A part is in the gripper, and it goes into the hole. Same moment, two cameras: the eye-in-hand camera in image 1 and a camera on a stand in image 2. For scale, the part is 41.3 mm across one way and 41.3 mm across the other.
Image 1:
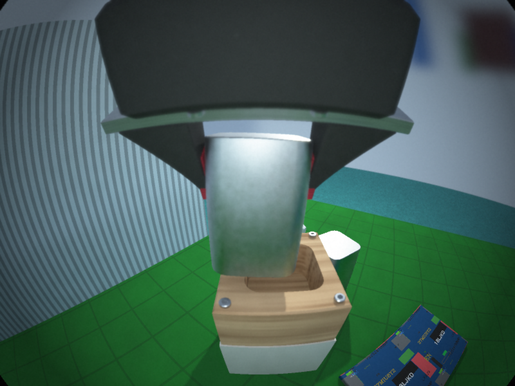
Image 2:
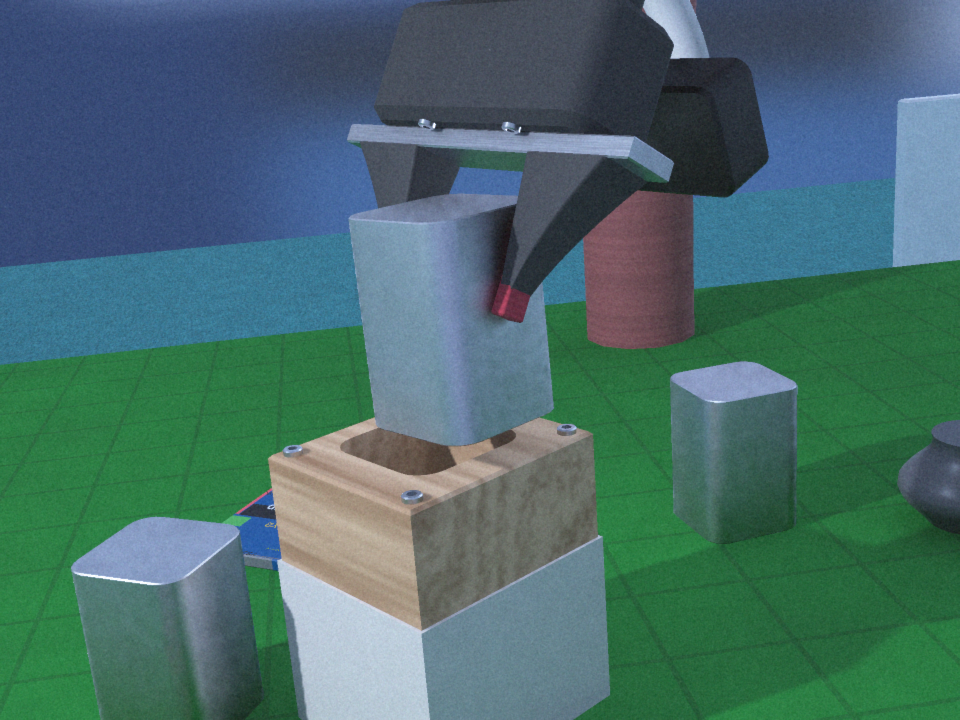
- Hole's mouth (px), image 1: [282, 264]
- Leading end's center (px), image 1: [254, 251]
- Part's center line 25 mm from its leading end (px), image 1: [255, 210]
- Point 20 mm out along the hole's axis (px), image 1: [285, 236]
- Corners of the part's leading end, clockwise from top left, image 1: [222, 230], [286, 232], [297, 277], [209, 274]
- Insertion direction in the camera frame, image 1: [0.00, 0.94, 0.34]
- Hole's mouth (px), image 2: [427, 440]
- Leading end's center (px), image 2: [464, 416]
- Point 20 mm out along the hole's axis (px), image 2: [422, 377]
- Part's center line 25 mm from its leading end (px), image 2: [455, 332]
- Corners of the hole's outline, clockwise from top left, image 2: [328, 446], [434, 406], [528, 434], [420, 480]
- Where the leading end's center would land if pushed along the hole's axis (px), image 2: [467, 451]
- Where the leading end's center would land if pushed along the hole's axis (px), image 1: [254, 266]
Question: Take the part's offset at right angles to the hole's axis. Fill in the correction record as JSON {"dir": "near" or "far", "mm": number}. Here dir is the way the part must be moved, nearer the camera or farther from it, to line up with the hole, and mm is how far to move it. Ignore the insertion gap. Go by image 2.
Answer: {"dir": "far", "mm": 12}
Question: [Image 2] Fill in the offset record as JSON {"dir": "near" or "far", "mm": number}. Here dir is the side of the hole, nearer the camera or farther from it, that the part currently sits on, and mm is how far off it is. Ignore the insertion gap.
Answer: {"dir": "near", "mm": 12}
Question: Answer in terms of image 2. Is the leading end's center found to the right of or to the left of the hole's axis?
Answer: Right
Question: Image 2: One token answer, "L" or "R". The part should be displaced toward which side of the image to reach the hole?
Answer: L
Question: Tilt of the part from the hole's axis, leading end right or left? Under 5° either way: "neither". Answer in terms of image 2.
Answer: neither
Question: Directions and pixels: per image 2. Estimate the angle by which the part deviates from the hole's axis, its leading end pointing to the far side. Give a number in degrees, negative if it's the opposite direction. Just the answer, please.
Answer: -2
